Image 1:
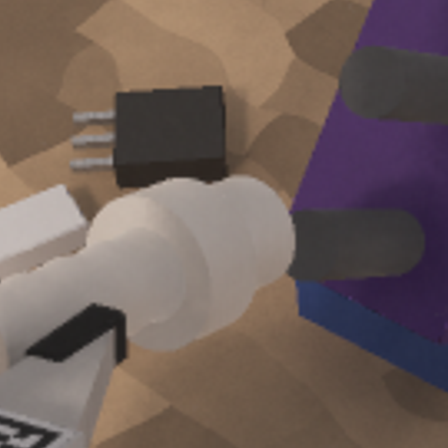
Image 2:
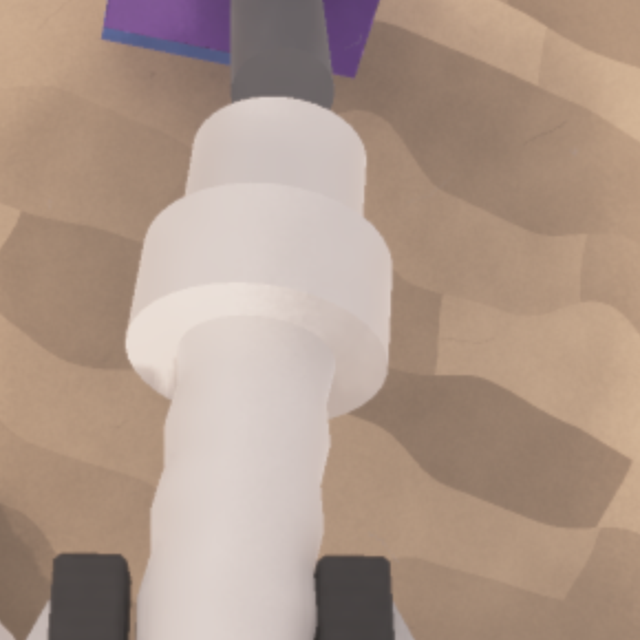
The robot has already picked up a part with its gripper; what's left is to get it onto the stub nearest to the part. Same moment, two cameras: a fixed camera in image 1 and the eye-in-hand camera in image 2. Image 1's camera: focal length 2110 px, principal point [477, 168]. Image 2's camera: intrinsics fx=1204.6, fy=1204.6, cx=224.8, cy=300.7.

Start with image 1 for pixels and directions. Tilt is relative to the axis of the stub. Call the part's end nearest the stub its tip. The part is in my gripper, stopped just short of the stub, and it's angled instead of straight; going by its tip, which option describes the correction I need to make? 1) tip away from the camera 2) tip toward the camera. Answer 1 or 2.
1
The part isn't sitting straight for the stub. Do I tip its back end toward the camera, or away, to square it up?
Toward
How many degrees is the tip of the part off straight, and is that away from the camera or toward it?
10°, toward the camera
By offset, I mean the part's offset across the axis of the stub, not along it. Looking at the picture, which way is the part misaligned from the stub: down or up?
Up
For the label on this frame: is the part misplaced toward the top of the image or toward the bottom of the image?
Top
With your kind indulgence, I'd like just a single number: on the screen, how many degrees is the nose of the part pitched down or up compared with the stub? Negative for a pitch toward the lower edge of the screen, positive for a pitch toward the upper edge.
+14°
